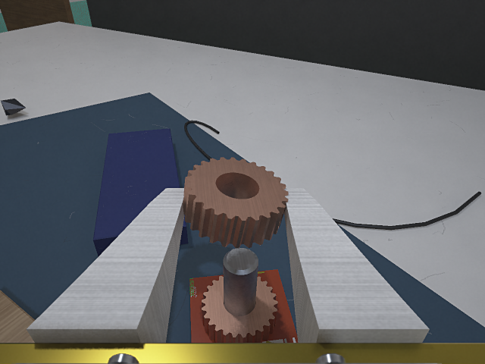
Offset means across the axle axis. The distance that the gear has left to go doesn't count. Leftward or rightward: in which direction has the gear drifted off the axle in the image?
Leftward
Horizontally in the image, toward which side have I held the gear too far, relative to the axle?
The left.
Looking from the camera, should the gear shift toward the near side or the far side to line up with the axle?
Far side
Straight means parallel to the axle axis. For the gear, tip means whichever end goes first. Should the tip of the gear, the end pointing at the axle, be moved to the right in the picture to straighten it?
Yes
